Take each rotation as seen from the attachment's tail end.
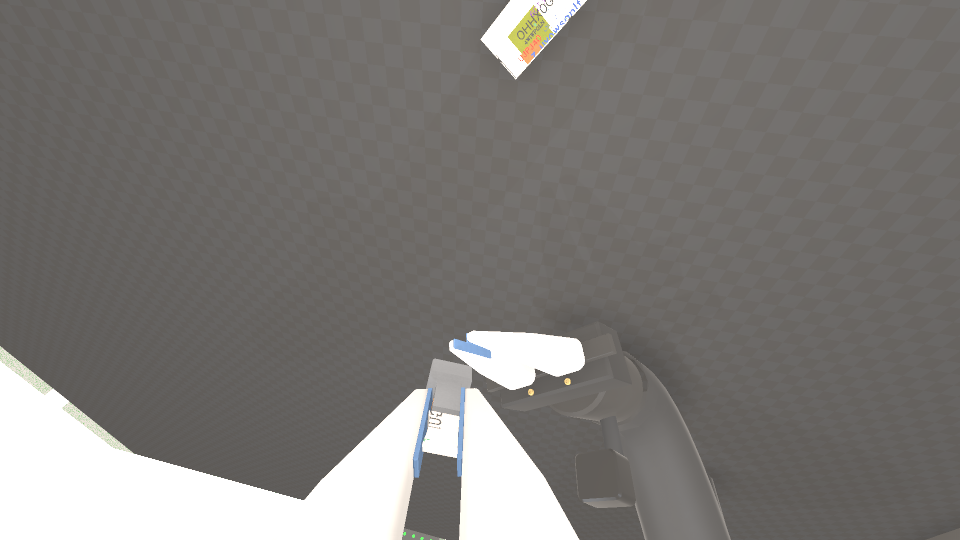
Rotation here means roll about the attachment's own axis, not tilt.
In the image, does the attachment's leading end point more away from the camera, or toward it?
away

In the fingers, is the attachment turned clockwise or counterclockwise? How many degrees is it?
clockwise, 14°
